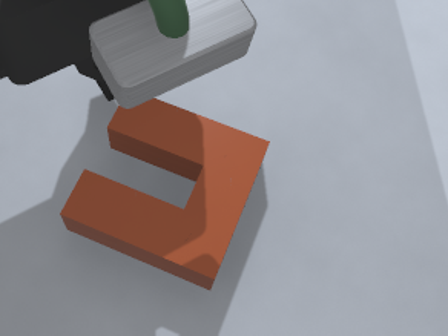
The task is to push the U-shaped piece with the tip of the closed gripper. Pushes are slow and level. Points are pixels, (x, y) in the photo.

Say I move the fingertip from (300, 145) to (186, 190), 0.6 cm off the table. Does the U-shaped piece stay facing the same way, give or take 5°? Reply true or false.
true
